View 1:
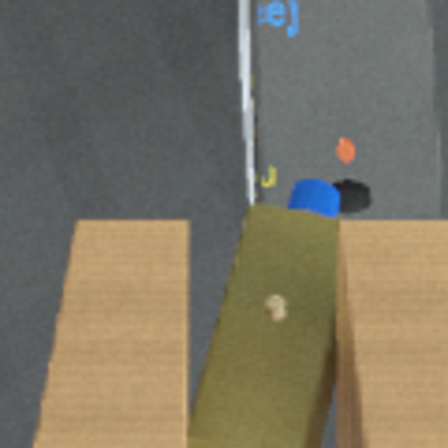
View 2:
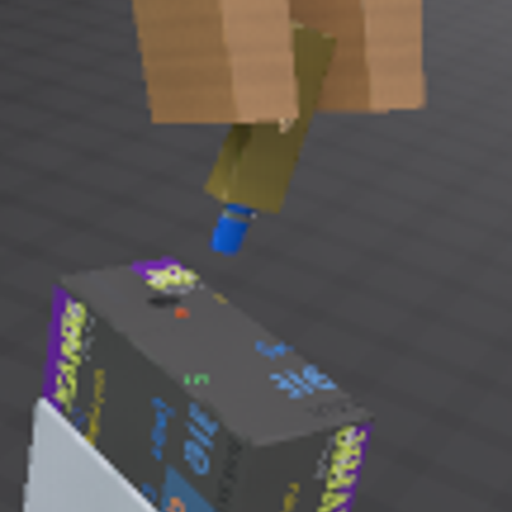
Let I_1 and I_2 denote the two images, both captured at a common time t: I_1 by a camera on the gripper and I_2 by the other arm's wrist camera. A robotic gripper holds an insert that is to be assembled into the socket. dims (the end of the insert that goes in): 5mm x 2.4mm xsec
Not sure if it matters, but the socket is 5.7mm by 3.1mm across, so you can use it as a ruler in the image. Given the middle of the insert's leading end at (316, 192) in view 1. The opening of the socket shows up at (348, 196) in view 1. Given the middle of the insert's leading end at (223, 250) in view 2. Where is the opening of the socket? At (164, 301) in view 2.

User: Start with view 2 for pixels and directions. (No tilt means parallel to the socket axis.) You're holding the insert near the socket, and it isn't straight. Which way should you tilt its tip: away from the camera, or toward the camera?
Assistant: away

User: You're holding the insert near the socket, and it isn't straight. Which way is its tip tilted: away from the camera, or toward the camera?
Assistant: toward

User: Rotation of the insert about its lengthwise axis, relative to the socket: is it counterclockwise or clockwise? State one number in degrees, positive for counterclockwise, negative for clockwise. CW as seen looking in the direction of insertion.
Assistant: -1

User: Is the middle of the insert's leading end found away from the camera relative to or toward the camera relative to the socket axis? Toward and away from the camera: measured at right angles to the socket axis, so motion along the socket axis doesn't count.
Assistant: toward

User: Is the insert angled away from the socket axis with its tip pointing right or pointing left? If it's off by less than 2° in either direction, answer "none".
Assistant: left

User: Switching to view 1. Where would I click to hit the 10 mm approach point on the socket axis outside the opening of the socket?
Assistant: (361, 261)

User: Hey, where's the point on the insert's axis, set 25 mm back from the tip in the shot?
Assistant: (265, 389)

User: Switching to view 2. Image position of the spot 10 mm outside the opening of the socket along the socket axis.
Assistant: (173, 239)

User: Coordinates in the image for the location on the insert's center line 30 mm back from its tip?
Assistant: (298, 51)

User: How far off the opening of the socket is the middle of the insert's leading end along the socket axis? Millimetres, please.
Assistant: 10 mm

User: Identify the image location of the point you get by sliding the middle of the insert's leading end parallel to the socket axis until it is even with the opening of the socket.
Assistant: (212, 315)

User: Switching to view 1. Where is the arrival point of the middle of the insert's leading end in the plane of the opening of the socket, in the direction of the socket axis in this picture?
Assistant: (306, 131)

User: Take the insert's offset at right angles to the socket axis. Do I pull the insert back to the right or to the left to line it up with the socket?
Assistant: right
